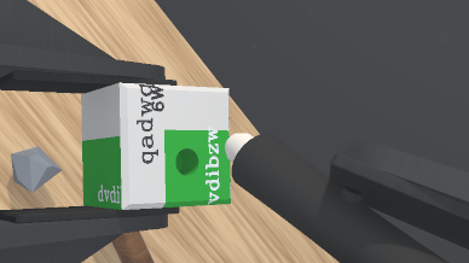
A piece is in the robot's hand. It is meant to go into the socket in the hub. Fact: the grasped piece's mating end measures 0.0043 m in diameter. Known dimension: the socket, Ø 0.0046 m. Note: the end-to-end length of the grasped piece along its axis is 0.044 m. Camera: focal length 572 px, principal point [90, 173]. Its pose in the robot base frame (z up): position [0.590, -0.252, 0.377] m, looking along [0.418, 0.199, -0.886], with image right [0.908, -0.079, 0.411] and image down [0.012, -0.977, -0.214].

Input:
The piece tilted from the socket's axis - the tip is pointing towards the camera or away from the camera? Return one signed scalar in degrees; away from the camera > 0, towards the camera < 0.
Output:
-1
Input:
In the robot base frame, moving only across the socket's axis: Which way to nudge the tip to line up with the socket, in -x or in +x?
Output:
+x
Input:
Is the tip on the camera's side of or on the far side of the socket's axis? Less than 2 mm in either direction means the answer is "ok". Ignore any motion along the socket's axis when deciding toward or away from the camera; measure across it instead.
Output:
Camera's side
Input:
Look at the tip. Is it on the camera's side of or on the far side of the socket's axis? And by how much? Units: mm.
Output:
Camera's side, 4.5 mm
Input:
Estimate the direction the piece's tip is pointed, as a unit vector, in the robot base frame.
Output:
[-0.06, 0.67, -0.74]
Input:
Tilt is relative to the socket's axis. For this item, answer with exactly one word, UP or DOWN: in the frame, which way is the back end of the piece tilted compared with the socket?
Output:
DOWN
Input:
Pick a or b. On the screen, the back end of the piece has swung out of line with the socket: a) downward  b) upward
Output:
a
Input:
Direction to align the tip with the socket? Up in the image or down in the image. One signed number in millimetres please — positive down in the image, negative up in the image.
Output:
+2.5
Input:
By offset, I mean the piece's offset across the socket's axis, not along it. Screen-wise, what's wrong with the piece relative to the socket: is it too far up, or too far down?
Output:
It's too far up on the screen.
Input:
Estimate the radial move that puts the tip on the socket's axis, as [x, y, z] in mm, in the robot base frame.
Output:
[4.7, -2.1, -0.5]
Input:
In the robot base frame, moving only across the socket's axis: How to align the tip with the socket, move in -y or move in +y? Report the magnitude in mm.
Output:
-y, 2.1 mm
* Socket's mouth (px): [187, 162]
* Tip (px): [234, 143]
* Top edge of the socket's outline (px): [186, 148]
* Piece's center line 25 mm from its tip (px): [381, 255]
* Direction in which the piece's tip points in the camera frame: [-0.41, -0.50, 0.76]
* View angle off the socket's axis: 34°
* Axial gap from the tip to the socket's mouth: 17.9 mm
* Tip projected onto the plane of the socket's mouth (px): [163, 148]
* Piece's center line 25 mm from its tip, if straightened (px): [403, 130]
